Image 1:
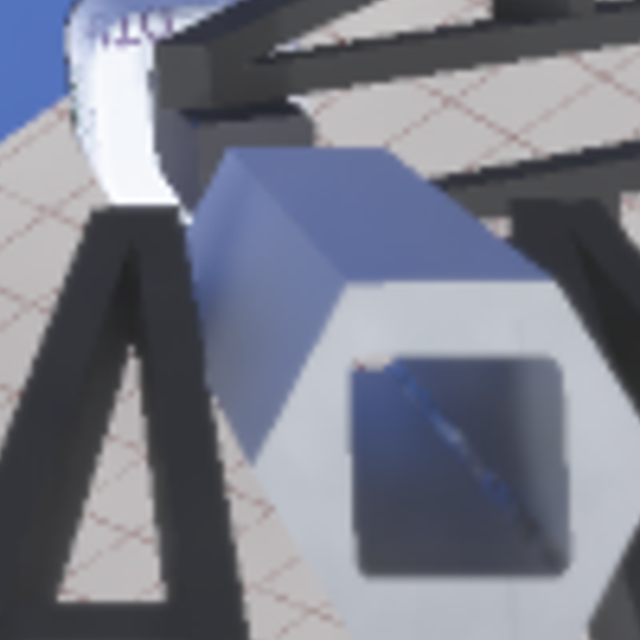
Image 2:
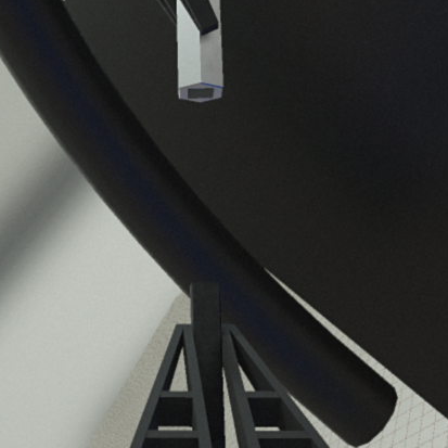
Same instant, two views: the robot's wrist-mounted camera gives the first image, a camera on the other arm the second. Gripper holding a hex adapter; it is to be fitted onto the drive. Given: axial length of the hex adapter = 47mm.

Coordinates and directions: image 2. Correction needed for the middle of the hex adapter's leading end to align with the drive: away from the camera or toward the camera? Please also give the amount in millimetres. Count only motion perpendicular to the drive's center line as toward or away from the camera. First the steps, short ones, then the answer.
Leading end at (200, 93), drive at (204, 284)
Gap along the axis ≈ 48.6 mm
Pushed straight on, it lands at (206, 285)
Its miss has a component of 1.4 px away from the camera
Scale that way ≈ 0.63 px/mm
Offset = 1.4 / 0.63 = 2.2 mm
Answer: toward, 2.2 mm
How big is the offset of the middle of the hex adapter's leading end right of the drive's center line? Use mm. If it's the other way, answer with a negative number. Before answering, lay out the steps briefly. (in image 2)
Leading end at (200, 93), drive at (204, 284)
Gap along the axis ≈ 48.6 mm
Pushed straight on, it lands at (206, 285)
Its miss has a component of 2.0 px right
Scale that way ≈ 4.33 px/mm
Offset = 2.0 / 4.33 = 0.5 mm
Answer: 0.5
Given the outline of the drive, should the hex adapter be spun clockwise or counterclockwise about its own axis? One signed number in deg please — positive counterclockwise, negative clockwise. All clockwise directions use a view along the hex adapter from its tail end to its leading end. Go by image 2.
4
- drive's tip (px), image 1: (261, 181)
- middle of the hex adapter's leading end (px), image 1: (310, 284)
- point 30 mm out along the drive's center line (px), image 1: (318, 246)
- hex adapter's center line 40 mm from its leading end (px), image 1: (430, 431)
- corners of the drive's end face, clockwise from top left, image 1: (194, 125), (314, 114), (328, 238), (207, 249)
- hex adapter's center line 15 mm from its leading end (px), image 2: (199, 40)
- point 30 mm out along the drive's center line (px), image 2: (200, 160)
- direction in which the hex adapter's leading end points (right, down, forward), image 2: [0.00, 0.94, -0.35]
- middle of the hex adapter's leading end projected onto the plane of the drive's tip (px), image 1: (220, 172)
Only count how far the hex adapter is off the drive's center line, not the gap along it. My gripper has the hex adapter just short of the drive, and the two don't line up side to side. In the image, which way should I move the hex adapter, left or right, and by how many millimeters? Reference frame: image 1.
Right, 2.1 mm
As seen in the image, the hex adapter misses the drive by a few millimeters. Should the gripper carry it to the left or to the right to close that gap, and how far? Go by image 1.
To the right, 2.1 mm
